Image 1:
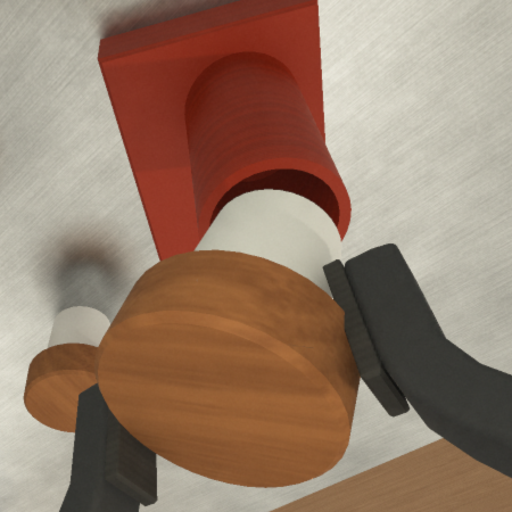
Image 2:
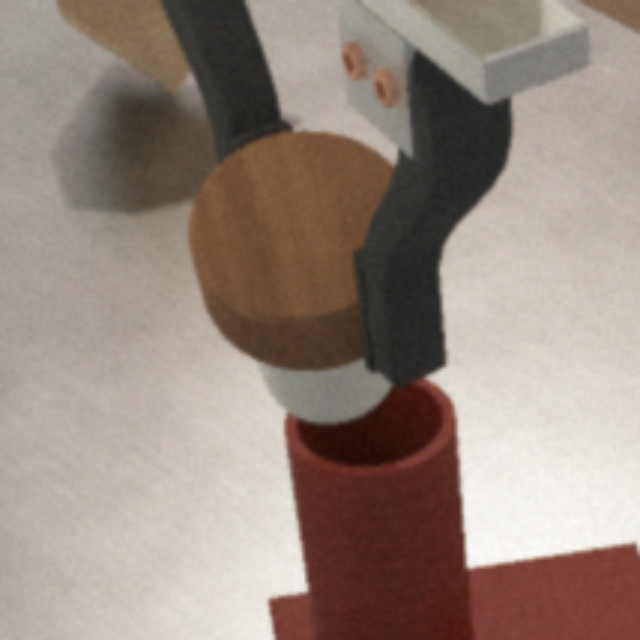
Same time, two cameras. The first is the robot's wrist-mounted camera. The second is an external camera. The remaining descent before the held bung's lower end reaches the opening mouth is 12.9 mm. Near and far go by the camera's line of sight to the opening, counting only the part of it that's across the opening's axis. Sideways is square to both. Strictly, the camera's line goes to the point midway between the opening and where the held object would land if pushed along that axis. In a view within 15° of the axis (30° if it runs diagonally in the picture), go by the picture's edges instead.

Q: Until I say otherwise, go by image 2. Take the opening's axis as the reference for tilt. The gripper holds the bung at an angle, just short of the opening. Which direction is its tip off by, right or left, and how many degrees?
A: Right, 2 degrees
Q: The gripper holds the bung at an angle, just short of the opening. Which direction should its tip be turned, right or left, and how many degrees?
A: Left, 2 degrees
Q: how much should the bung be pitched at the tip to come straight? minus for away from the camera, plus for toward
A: +22°
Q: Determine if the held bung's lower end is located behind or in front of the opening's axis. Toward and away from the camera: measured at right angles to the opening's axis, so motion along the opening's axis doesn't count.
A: in front
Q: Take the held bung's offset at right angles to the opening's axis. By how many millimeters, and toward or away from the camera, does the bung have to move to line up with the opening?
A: 1.7 mm away from the camera.
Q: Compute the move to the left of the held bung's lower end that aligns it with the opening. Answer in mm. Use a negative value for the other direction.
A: -5.5
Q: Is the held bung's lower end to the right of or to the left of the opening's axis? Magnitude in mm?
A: left, 5.5 mm
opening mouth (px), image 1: (273, 225)
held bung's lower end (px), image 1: (274, 245)
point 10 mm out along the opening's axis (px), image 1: (282, 258)
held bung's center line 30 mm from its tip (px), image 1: (224, 376)
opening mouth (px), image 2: (370, 420)
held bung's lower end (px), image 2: (329, 364)
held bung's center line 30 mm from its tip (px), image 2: (307, 250)
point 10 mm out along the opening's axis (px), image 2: (364, 369)
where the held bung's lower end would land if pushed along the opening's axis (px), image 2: (337, 430)
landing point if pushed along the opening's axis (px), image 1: (263, 202)
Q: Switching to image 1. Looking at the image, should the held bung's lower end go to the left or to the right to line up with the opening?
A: right
